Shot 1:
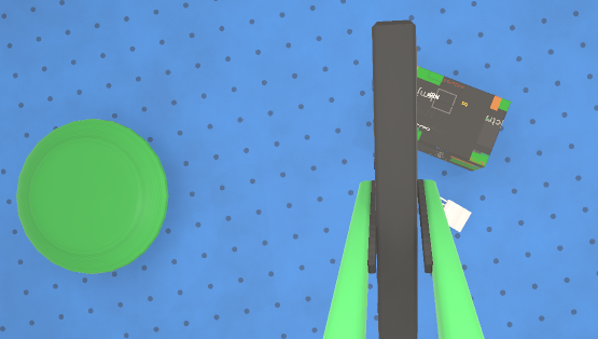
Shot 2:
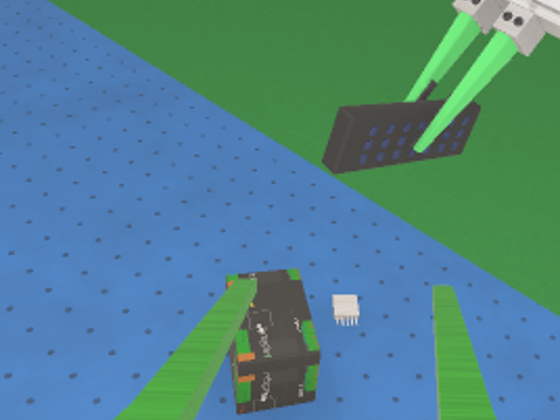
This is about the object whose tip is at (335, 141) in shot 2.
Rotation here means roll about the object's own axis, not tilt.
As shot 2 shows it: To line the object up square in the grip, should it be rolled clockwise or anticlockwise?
anticlockwise
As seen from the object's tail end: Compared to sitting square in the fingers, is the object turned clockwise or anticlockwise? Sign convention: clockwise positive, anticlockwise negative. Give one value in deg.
-4
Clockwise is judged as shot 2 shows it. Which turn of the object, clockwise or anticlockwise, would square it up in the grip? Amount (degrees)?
4° anticlockwise
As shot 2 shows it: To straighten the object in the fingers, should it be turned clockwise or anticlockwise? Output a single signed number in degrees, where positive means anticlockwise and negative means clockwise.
4
